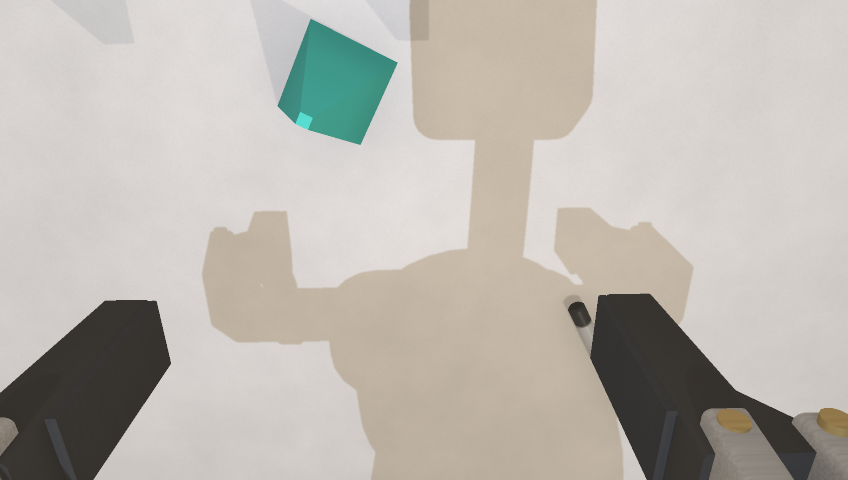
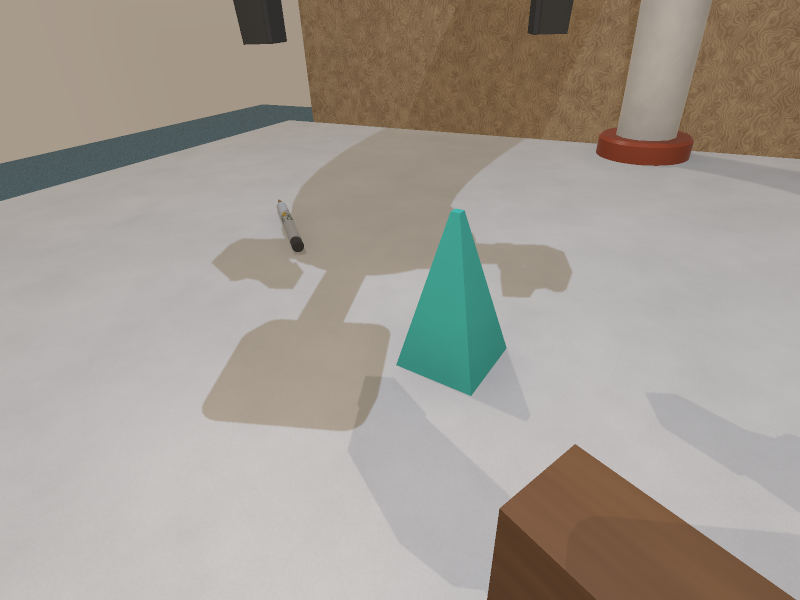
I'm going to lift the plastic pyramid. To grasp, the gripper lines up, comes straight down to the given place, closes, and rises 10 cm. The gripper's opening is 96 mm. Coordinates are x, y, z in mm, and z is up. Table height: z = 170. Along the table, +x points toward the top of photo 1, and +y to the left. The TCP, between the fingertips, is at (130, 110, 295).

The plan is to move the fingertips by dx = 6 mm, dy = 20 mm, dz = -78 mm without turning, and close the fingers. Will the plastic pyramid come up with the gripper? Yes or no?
No

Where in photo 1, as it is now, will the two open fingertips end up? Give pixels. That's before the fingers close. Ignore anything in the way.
(198, 192) and (475, 189)
